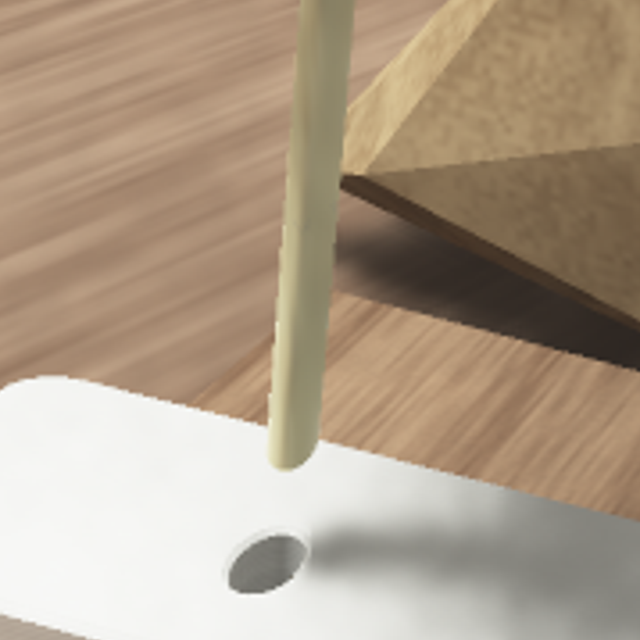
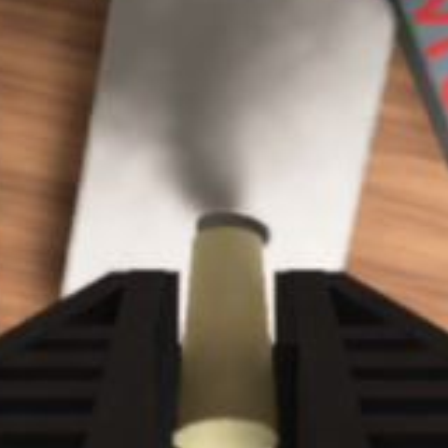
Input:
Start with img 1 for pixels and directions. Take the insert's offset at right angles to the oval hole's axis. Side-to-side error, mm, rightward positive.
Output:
1.2 mm
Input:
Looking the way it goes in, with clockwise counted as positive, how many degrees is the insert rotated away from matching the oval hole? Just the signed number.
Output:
-11
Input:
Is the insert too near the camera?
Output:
No
